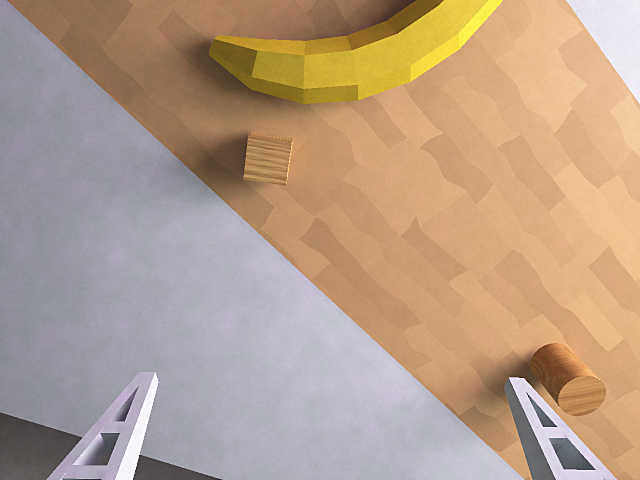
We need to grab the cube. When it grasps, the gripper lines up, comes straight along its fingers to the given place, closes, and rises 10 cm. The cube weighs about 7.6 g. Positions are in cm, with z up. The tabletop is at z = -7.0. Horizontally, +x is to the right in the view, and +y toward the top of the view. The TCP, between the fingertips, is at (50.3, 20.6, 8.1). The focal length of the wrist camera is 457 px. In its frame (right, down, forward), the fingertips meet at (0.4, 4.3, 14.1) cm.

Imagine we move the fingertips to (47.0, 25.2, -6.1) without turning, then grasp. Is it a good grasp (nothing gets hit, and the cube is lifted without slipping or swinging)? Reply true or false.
true
